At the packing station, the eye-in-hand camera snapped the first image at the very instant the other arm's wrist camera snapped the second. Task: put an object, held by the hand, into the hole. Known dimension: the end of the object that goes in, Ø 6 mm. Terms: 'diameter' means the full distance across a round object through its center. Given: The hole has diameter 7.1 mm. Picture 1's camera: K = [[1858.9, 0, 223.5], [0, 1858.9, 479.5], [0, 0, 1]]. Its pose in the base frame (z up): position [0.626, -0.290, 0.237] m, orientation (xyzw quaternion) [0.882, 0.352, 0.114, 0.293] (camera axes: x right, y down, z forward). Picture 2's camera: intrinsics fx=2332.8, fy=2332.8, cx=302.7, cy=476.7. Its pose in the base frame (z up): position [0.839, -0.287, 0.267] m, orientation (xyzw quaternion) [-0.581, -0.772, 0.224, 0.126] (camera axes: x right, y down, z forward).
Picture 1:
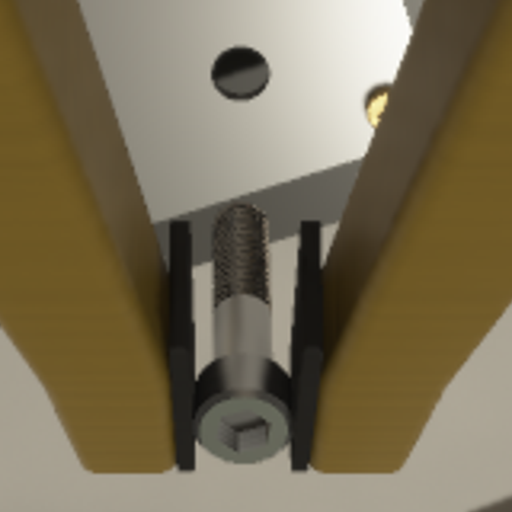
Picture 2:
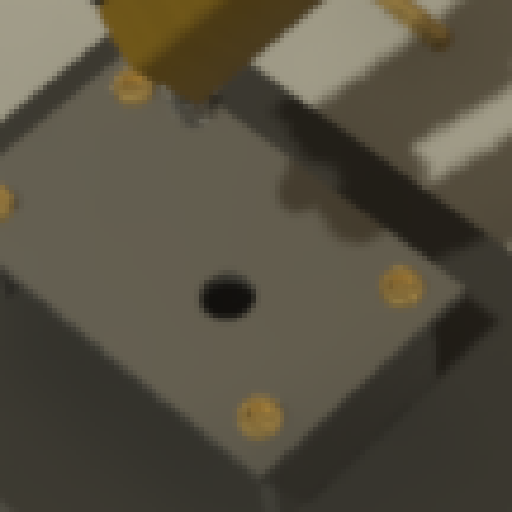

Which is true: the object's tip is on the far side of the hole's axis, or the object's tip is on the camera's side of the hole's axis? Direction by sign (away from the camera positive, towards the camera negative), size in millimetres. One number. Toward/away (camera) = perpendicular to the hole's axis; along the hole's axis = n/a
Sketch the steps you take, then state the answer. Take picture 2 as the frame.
Picture 2: tip at [195, 105], hole at [227, 296]
Picture 1: tip at [241, 224], hole at [240, 74]
Let g be the gap along the axis, d the offset away from picture 2's camera, and s the offset to the right in picture 2
s ≈ 0.0 mm
In picture 2 it looks 21.2 mm out along the axis: 0.57 g + 0.82 d = 21.2
In picture 1 it looks 0.0 mm across the axis (right is positive): -0.95 d + 0.31 s = 0.0
Solving: g = 37.2 mm, d = 0.0 mm
Final answer: 0.0
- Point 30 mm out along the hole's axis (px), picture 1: [241, 190]
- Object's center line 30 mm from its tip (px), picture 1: [243, 409]
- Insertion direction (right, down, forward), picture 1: [0.01, -0.60, 0.80]
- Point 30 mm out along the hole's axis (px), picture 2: [202, 147]
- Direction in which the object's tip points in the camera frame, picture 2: [0.15, 0.44, 0.88]
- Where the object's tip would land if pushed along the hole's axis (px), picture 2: [227, 296]
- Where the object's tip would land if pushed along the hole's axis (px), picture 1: [240, 74]
